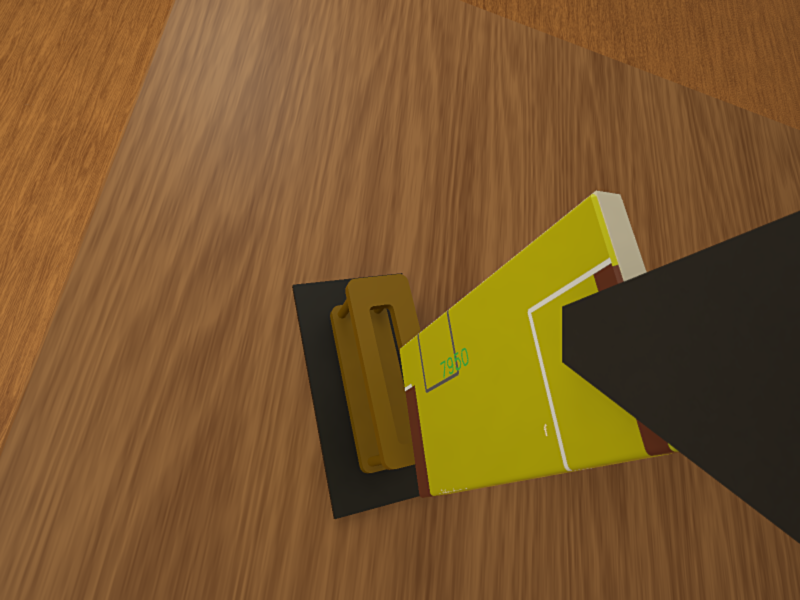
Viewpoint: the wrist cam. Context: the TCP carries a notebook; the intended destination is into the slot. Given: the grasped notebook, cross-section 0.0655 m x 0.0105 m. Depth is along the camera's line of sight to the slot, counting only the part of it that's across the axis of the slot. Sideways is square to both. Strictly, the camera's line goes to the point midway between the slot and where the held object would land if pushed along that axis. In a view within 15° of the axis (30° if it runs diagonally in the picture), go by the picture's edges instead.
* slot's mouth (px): (395, 371)
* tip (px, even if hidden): (418, 419)
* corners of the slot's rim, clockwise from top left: (368, 306), (392, 303), (424, 439), (399, 445)
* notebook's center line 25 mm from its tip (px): (444, 406)
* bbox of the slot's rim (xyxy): [368, 303, 424, 445]
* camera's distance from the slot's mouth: 25.5 cm
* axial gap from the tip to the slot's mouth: 14.4 mm
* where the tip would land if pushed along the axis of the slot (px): (408, 423)
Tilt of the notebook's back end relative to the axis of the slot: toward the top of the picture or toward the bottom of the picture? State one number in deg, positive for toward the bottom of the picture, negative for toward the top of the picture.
-1
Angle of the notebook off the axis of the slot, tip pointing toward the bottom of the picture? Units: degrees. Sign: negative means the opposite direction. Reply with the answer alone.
1
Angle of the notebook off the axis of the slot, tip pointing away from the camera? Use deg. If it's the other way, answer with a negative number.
-7
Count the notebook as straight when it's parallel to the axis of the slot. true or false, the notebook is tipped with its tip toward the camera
true
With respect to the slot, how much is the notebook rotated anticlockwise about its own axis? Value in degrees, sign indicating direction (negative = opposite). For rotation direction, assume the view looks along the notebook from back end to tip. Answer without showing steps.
-7
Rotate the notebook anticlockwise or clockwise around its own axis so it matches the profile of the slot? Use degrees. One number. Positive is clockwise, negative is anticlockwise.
-7
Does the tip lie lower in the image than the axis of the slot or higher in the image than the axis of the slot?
lower
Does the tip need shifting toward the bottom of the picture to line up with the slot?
no
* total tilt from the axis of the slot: 7°
